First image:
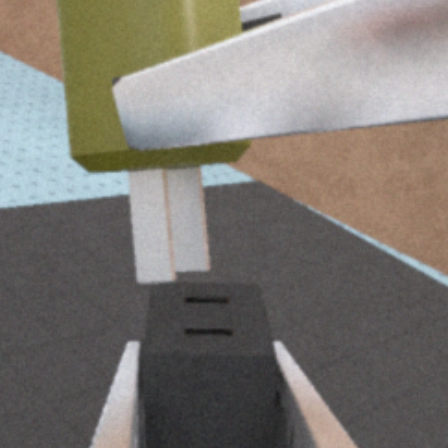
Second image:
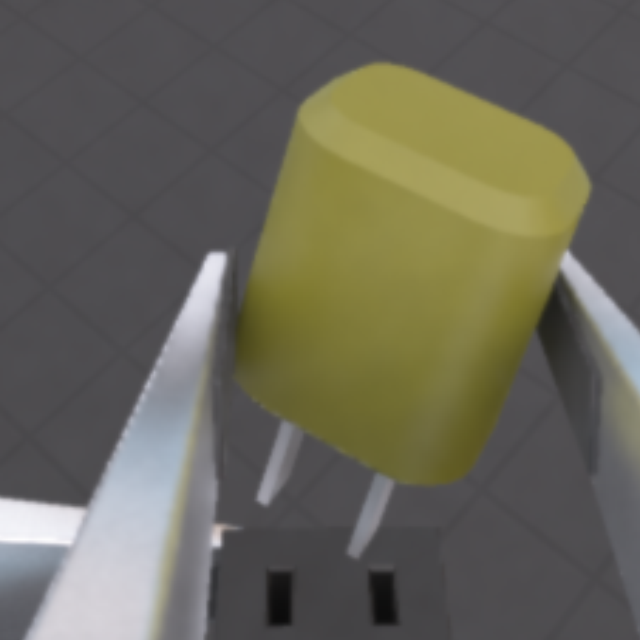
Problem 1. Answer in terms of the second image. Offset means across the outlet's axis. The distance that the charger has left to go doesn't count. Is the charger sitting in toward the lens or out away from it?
out
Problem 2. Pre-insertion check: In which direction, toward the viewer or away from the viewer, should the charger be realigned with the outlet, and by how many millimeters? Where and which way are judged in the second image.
Toward the viewer, 5.6 mm
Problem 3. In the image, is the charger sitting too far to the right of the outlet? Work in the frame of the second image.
No
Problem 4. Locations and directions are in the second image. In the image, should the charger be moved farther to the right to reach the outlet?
Yes
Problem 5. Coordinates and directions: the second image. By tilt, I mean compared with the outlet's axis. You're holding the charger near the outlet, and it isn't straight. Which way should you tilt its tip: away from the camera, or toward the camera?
away
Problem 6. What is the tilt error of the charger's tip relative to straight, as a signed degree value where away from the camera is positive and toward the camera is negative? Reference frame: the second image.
-6°
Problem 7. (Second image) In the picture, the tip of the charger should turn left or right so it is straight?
right
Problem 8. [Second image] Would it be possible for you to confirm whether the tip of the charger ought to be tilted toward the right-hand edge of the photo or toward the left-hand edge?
It ought to be tilted toward the right-hand edge.
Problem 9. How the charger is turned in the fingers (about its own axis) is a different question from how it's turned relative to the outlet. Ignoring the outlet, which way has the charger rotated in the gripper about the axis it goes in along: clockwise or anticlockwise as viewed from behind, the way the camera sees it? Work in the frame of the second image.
clockwise
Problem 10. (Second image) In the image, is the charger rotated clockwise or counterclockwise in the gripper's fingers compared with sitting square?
clockwise
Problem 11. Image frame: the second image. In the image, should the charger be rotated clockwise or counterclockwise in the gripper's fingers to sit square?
counterclockwise
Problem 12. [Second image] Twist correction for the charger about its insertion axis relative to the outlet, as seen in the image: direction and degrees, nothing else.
counterclockwise 26°
